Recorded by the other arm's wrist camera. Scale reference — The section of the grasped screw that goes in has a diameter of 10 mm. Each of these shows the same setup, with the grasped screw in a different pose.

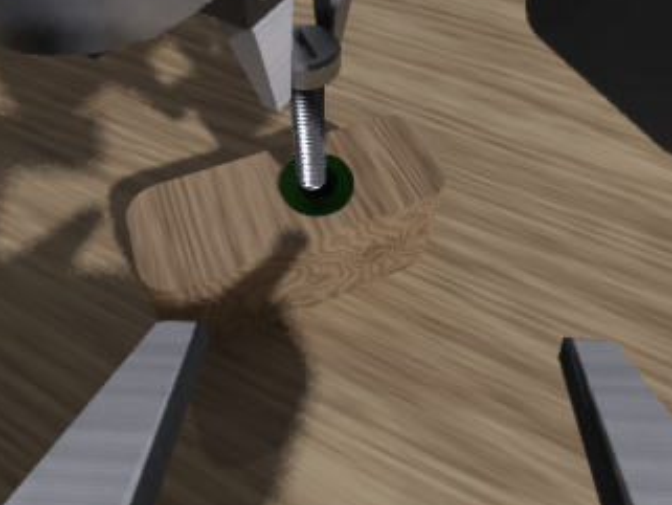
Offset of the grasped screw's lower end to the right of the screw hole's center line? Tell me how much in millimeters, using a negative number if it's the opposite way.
-2.0
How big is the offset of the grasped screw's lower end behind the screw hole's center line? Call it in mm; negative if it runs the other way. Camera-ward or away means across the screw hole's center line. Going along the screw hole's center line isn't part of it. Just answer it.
0.9
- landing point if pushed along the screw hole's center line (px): (311, 179)

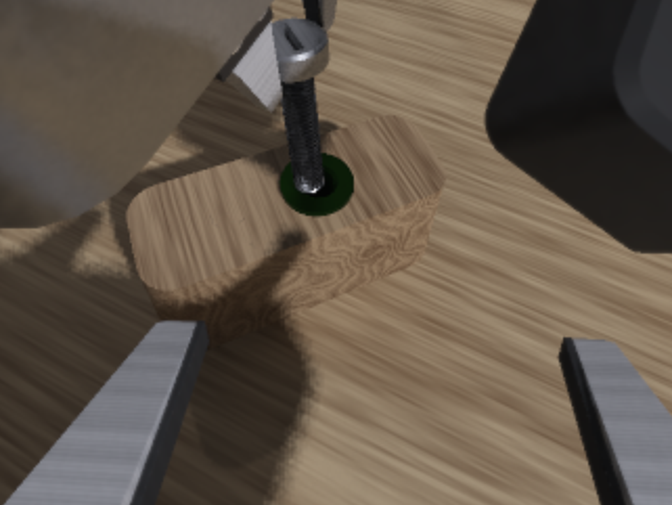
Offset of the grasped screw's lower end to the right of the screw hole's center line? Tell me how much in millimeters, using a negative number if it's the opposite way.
-2.6
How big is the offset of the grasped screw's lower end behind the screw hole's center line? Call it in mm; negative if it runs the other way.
-2.3
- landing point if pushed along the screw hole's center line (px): (309, 186)

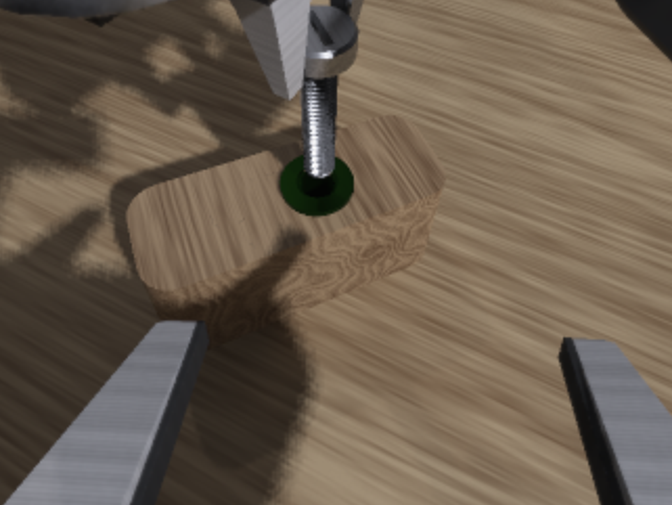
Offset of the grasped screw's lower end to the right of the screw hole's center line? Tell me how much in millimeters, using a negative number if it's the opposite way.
0.5
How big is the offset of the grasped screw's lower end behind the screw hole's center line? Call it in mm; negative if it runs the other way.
-1.9
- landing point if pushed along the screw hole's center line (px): (318, 185)

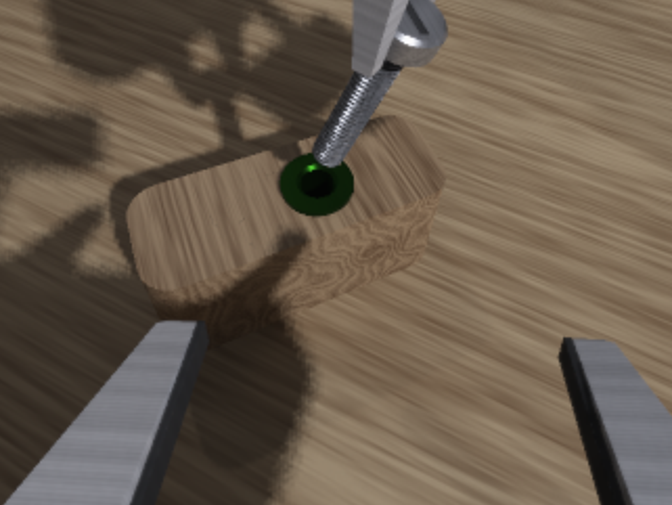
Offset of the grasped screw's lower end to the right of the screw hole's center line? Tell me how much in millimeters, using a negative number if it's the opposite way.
3.0
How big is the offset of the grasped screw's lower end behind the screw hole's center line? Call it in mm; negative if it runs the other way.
-6.6
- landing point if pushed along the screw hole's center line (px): (326, 197)

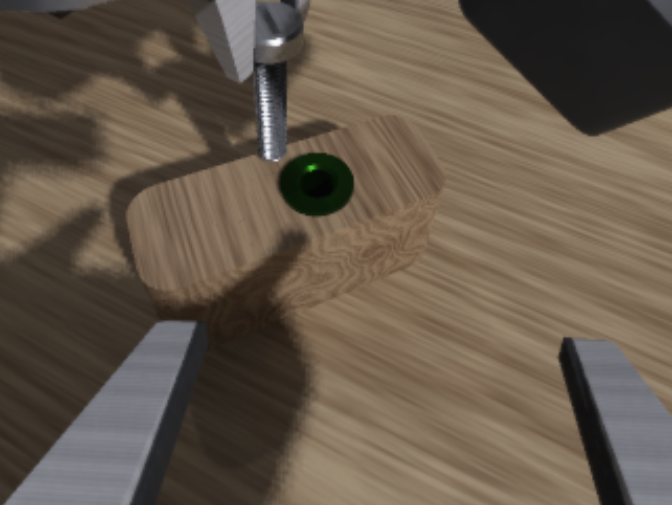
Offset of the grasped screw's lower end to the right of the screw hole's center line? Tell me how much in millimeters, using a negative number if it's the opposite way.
-14.6
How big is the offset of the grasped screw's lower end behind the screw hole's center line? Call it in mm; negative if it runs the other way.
13.4
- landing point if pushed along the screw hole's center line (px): (272, 151)

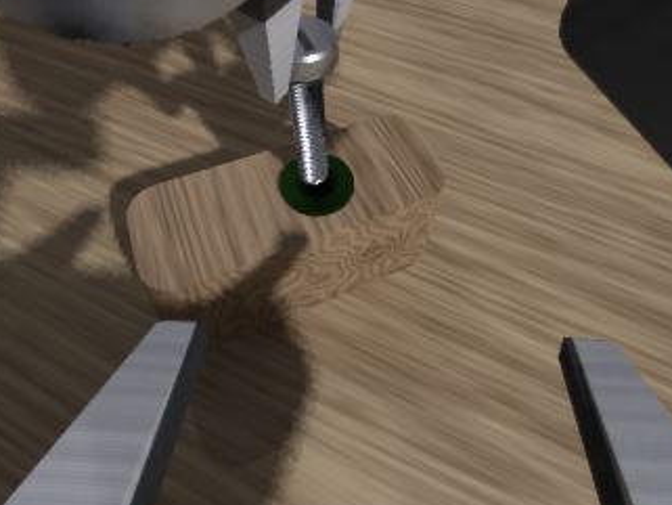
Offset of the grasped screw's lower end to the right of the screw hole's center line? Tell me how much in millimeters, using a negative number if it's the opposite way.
-1.3
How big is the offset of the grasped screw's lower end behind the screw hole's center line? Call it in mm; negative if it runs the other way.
1.5
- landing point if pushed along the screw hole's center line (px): (313, 177)

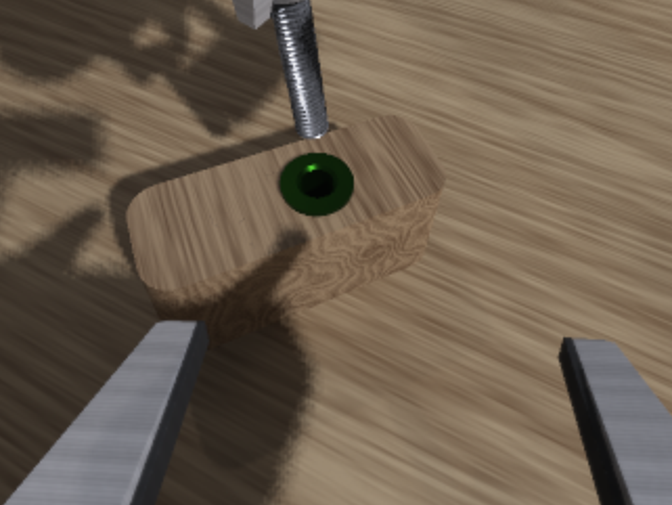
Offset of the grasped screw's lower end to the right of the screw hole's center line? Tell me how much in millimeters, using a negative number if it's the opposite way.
-1.7
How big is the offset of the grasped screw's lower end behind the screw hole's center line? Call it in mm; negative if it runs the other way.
-0.4
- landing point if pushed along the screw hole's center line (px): (312, 182)

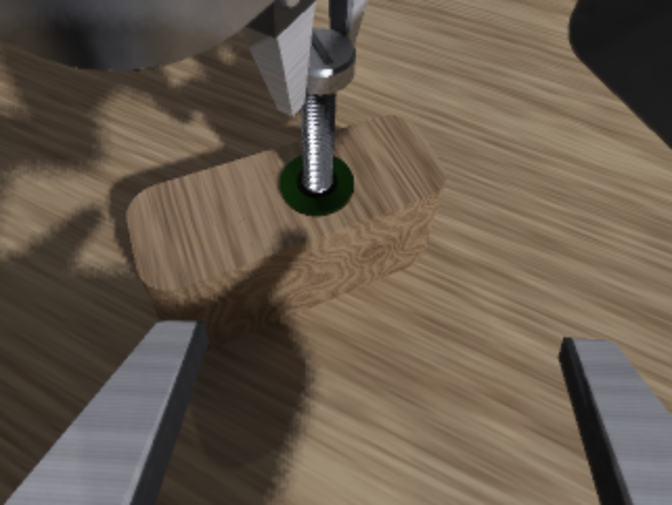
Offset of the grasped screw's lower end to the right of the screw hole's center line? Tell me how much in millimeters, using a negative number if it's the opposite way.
0.0
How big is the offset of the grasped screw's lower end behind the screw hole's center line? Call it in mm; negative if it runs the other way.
0.0
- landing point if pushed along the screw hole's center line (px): (317, 181)
